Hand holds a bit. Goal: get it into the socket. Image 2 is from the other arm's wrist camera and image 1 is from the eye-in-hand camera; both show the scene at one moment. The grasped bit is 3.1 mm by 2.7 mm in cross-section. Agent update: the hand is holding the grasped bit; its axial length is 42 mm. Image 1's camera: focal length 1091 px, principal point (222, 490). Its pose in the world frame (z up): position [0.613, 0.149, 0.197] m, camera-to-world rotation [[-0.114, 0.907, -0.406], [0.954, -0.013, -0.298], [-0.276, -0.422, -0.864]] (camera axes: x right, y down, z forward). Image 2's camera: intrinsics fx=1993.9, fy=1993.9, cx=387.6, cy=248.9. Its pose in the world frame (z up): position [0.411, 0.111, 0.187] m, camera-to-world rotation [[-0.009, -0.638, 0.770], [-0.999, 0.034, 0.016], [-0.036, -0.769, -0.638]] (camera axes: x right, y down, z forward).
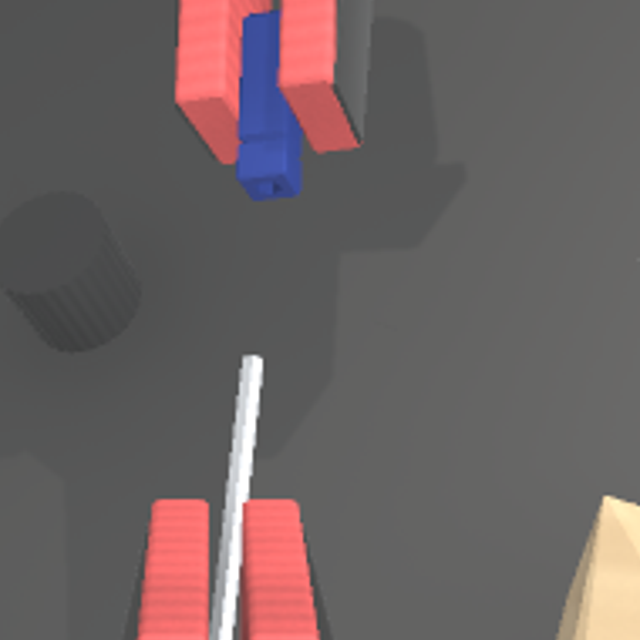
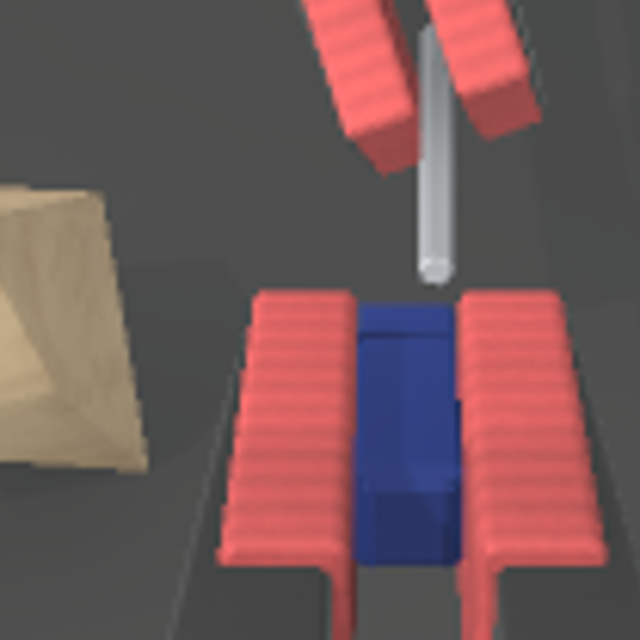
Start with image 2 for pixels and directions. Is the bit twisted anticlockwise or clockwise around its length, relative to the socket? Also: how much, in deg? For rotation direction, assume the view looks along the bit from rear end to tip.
Hard to tell from this view: somewhere between 29.0° clockwise and 9.0° anticlockwise. I'd look again from closer, or from another side.
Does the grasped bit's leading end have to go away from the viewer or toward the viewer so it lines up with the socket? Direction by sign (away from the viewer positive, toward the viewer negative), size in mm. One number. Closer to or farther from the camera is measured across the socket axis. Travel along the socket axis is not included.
-4
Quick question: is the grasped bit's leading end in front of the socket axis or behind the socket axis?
Behind
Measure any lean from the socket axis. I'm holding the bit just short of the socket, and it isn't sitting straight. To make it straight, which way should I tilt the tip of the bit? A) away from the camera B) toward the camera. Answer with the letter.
B
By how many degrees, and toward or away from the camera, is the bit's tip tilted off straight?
9.1 degrees, away from the camera.
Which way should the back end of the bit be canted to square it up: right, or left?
It should be canted left.
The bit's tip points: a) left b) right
a
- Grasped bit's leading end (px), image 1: (253, 359)
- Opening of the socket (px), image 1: (268, 188)
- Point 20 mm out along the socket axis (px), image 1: (263, 334)
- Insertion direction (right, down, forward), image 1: [0.04, -0.98, 0.17]
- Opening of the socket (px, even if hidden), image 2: (406, 346)
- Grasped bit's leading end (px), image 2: (435, 271)
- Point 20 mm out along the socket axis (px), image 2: (404, 233)
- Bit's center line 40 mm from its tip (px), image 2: (437, 45)
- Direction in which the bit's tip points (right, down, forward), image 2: [-0.02, 0.56, -0.83]
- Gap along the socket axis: 22 mm
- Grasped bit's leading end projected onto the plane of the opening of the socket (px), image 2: (442, 399)
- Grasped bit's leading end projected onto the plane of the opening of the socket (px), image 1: (258, 204)
